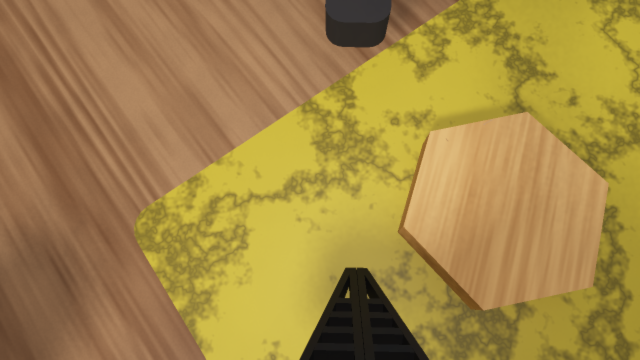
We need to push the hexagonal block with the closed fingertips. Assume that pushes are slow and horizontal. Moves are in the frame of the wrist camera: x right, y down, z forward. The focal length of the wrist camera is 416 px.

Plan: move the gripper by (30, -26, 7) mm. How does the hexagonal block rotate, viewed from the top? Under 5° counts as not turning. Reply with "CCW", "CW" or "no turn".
CW

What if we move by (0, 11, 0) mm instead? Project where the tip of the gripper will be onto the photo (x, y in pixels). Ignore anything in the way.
(356, 301)
